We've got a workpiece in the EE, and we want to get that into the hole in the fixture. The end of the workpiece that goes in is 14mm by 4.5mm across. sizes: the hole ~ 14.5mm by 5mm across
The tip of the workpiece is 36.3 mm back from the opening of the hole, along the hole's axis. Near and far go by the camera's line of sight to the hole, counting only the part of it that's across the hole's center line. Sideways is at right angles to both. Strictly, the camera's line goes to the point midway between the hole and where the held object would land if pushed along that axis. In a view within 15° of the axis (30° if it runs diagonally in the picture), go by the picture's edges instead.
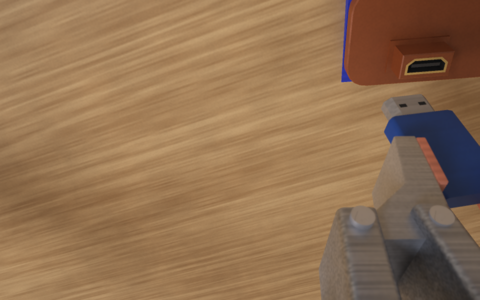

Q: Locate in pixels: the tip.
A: (403, 100)

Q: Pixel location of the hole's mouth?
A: (426, 65)

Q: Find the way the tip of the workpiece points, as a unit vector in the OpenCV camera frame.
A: [-0.18, -0.75, 0.63]

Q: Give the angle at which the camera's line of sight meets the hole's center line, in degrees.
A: 36

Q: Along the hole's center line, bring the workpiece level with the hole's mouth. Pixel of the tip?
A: (370, 52)

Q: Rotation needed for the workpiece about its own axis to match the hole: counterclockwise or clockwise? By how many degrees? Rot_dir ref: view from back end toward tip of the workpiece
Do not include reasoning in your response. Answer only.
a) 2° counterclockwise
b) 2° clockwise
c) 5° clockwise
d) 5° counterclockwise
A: d

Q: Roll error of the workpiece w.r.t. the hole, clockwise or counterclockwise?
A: Clockwise

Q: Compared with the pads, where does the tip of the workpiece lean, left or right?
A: Left

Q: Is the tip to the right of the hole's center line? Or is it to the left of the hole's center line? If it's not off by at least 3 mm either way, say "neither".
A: Left

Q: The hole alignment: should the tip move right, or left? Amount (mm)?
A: 12 mm right

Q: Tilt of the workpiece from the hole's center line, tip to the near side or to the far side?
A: Near side

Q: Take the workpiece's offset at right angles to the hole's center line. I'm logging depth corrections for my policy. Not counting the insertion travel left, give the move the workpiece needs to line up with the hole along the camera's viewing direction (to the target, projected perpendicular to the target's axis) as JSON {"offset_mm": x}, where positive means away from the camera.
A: {"offset_mm": 21}

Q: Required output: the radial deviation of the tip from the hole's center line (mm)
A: 24
